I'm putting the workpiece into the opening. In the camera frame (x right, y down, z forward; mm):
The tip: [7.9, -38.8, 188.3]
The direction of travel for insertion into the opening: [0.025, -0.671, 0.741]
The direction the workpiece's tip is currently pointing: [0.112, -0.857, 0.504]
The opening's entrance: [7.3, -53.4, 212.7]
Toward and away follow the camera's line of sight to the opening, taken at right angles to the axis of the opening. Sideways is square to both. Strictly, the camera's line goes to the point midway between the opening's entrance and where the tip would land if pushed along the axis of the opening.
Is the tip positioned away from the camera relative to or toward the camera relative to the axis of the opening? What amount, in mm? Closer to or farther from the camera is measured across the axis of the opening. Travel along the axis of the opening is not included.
Toward, 6 mm

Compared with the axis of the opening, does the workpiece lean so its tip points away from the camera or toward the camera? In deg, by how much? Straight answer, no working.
Toward, 17.2°

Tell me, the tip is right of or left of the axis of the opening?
Right

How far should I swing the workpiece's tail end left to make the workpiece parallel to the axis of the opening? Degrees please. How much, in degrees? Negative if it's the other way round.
-5.6
